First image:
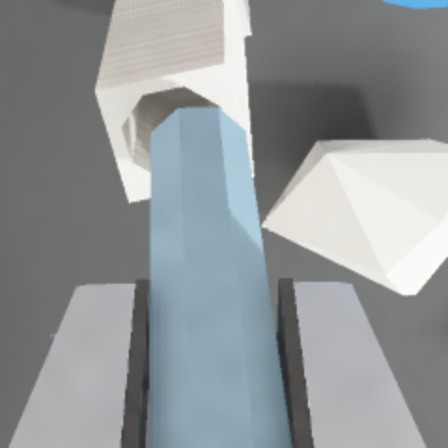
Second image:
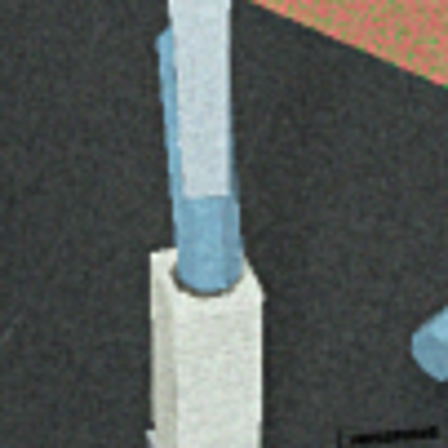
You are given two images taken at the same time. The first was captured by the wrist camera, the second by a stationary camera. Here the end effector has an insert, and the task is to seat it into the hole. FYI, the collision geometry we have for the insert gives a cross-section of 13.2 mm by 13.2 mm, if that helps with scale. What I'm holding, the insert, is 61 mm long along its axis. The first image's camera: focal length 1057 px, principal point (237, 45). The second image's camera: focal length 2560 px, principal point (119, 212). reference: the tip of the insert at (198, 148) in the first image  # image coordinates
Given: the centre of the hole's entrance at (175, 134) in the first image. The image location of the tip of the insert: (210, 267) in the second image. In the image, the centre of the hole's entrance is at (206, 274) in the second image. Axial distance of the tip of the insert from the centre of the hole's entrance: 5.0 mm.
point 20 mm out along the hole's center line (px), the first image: (171, 210)
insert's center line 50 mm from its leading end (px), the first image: (217, 426)
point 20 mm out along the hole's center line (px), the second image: (206, 202)
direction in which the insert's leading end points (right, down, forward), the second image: [0.08, 0.71, 0.70]
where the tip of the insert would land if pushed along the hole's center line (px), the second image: (210, 284)
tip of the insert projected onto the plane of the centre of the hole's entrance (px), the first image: (198, 131)

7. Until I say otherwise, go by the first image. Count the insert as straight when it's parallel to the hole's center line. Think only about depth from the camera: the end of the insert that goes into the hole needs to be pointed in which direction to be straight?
Away from the camera

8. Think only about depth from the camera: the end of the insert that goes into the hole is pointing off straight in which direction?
Toward the camera
